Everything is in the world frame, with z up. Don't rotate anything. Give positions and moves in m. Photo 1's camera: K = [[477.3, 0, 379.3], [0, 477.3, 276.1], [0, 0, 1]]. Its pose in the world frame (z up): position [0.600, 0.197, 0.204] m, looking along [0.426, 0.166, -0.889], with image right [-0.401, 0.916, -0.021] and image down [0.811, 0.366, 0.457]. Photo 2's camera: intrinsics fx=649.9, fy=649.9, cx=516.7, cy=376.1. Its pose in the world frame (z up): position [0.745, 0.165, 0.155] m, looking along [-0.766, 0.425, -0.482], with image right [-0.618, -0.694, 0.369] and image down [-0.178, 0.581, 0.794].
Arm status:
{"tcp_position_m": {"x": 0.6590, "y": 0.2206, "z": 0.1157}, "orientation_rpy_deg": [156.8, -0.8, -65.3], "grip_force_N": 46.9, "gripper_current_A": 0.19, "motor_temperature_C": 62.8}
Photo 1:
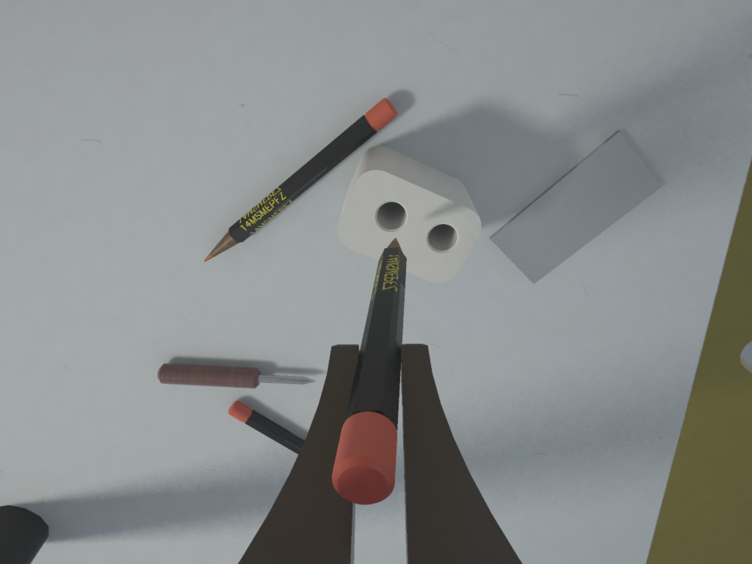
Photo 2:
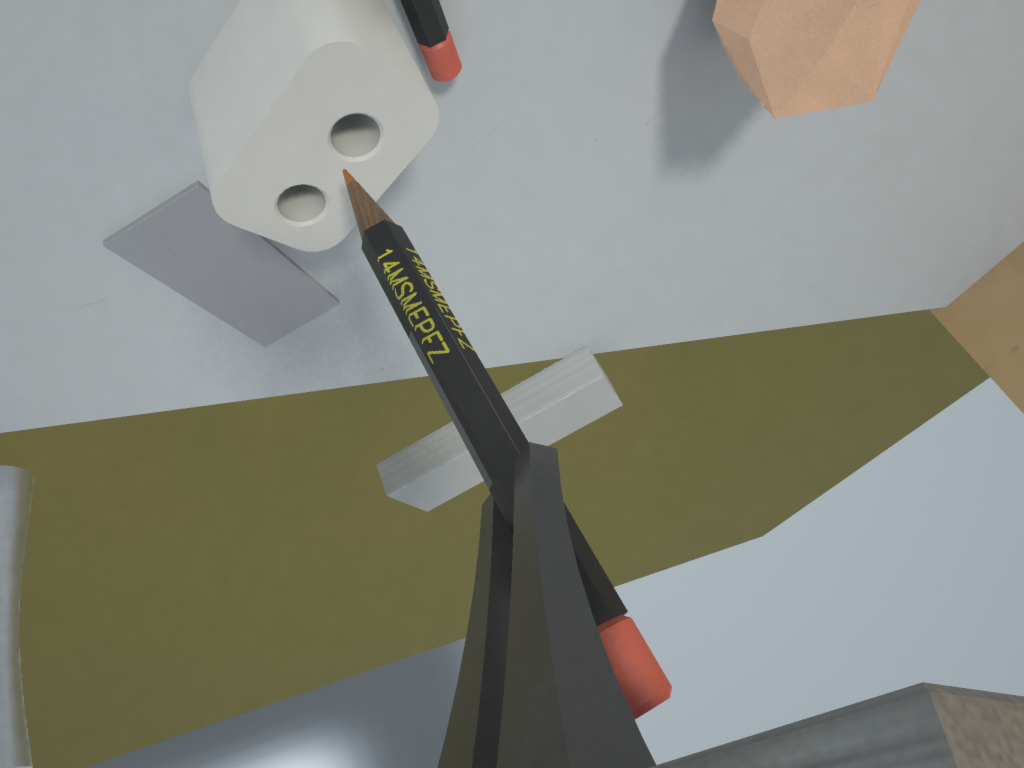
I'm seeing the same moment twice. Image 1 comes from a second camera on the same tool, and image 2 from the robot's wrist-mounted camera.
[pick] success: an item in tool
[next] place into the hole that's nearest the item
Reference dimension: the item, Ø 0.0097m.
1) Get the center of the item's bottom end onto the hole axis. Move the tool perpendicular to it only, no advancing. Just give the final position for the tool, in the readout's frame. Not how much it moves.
{"x": 0.6548, "y": 0.2171, "z": 0.1157}
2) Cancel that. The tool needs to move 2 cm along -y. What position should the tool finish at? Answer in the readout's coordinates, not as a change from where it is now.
{"x": 0.6590, "y": 0.2006, "z": 0.1157}
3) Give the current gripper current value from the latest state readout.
0.19 A
